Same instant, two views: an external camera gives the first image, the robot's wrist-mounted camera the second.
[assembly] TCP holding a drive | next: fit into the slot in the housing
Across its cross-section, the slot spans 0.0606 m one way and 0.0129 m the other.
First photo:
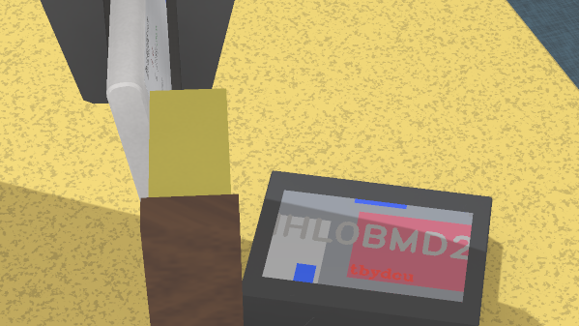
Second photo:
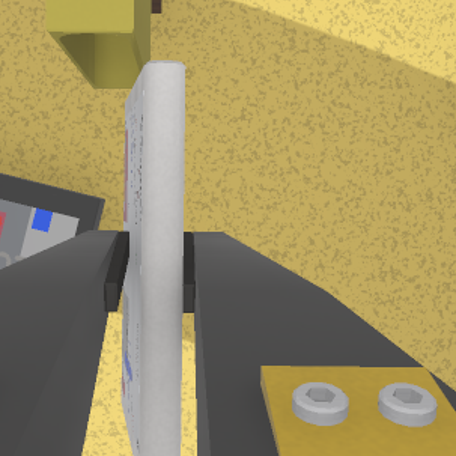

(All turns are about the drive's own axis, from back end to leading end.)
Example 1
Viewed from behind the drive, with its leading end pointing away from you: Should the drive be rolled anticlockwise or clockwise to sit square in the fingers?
Anticlockwise
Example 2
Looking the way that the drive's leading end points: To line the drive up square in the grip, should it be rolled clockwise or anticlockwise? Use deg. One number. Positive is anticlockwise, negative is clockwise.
9
